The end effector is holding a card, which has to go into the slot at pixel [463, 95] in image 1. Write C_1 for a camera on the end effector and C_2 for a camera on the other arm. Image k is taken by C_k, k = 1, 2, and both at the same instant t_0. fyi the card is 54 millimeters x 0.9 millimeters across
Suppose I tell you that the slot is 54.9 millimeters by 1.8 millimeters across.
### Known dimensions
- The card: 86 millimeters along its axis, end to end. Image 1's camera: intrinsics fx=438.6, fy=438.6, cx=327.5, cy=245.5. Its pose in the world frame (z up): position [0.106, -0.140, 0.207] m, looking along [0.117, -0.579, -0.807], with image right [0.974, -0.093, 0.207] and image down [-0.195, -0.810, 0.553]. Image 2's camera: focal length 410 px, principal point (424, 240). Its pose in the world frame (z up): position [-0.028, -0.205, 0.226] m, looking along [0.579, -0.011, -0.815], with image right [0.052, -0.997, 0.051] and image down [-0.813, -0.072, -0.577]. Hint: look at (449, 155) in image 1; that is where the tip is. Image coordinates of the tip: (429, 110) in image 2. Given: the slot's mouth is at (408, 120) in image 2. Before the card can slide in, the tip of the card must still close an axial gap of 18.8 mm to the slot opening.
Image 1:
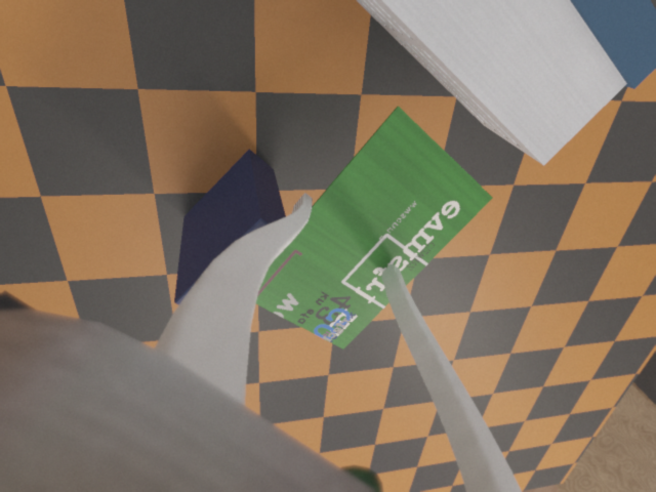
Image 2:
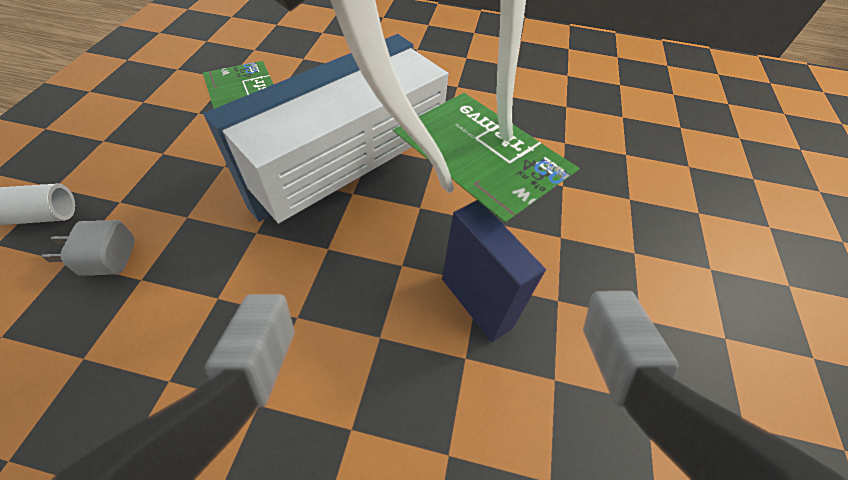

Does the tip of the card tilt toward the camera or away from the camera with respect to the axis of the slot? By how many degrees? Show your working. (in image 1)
If it were straight, the card would be seen about 90° from end-on
It's seen about 86° from end-on
Its back end leans 90 - 86 = 4° toward the camera, so its tip points away from the camera
Final answer: Away, 4 deg

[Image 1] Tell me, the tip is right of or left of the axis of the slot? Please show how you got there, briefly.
Tip at (449, 155), slot at (463, 95)
Gap along the axis ≈ 18.8 mm
Pushed straight in, it lands at (489, 111)
Its miss has a component of 29.6 px right
Scale that way ≈ 2.87 px/mm
Offset = 29.6 / 2.87 = 10.3 mm
Final answer: Right

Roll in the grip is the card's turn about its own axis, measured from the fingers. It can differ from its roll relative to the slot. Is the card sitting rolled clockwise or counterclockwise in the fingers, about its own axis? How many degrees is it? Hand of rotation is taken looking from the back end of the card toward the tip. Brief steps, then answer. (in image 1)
Across its tip, its midline runs from (401, 108) to (490, 195)
Square in the fingers, that would run from (395, 105) to (499, 201)
So it's rolled about 17° clockwise
Final answer: Clockwise, 17 deg

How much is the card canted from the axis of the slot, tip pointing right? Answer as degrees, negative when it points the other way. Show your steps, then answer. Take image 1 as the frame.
Tip at (449, 155)
50 mm back along its center line: (354, 258)
If it were straight, that would be at (356, 257)
The difference has a component of 1.1 px left
At about 2.64 px/mm, that's 1.1 / 2.64 = 0.4 mm
Its back end leans asin(0.4 / 50) = 0° that way
Final answer: 0

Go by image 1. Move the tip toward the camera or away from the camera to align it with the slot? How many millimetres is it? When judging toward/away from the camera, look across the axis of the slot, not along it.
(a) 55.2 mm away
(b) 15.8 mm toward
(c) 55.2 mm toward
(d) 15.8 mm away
d

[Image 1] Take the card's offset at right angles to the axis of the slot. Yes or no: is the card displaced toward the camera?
Yes
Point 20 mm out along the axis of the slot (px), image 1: (426, 138)
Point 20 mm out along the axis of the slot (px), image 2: (429, 137)
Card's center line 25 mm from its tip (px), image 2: (458, 131)
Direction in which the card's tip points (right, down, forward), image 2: [-0.64, -0.62, 0.47]
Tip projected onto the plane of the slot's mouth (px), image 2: (408, 94)
